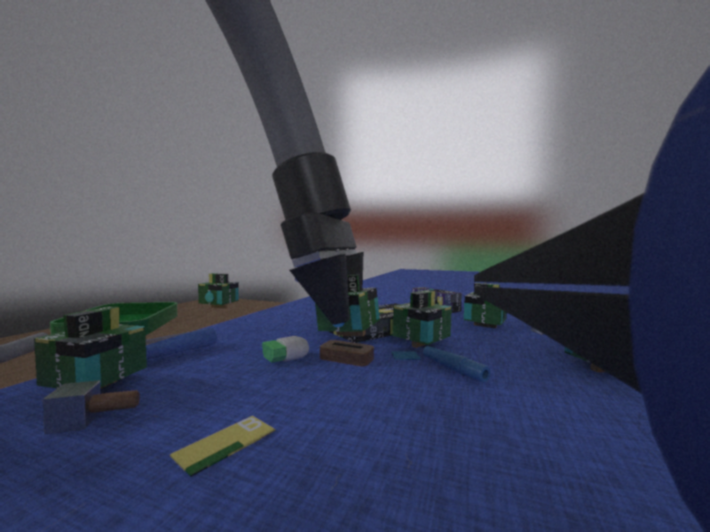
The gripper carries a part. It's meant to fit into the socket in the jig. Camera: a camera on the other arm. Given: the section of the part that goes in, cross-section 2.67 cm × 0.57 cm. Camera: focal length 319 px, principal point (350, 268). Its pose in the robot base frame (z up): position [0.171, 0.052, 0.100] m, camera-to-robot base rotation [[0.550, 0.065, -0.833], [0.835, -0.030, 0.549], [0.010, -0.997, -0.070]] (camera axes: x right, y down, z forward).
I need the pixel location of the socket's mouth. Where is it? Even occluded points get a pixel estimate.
(347, 345)
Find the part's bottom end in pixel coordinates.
(350, 335)
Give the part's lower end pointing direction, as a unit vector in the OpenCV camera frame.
[0.10, 0.99, 0.05]
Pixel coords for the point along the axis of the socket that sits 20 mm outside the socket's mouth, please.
(347, 323)
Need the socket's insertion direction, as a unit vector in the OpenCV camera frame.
[-0.01, 1.00, 0.07]
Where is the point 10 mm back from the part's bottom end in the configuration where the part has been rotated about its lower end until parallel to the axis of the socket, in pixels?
(351, 324)
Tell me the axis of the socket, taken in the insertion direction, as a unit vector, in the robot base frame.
[0.00, 0.00, -1.00]
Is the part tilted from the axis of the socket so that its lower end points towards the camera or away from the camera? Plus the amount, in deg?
1.4° towards
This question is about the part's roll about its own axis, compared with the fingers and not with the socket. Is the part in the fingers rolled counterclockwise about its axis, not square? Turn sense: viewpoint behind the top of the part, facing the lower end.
No
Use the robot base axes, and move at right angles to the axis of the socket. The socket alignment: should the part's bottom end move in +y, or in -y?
-y
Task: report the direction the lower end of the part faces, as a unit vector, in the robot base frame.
[0.08, 0.08, -0.99]
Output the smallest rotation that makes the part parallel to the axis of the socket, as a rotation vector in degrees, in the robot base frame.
[-5, 5, 0]
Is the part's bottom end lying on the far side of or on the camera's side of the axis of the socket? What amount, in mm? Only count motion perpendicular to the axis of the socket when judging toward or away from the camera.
Can't tell exactly from this view: probably between 1.0 mm to the camera's side and 11.0 mm to the far side. A closer look or another angle would help.
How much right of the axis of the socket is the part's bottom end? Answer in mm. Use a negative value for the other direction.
3.1
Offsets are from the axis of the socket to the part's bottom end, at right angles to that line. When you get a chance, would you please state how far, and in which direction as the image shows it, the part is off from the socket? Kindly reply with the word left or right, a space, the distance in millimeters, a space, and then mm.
right 3.1 mm
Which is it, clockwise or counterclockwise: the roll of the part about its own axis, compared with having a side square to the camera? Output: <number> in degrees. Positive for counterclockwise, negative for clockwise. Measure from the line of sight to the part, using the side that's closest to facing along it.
-27.3
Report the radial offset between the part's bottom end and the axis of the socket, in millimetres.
5.7
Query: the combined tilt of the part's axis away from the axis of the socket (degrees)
6.7
